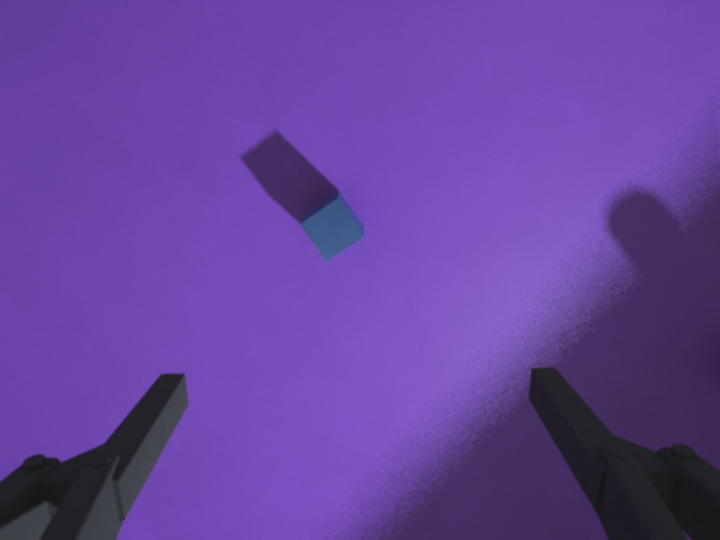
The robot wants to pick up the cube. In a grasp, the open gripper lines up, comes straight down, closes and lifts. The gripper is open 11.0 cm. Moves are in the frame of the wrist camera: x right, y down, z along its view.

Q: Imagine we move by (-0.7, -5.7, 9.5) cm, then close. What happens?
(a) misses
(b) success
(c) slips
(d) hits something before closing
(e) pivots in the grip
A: b

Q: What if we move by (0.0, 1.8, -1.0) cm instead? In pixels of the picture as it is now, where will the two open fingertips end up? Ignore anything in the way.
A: (176, 457) and (540, 451)

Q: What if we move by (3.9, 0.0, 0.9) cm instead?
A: (311, 383) and (635, 378)
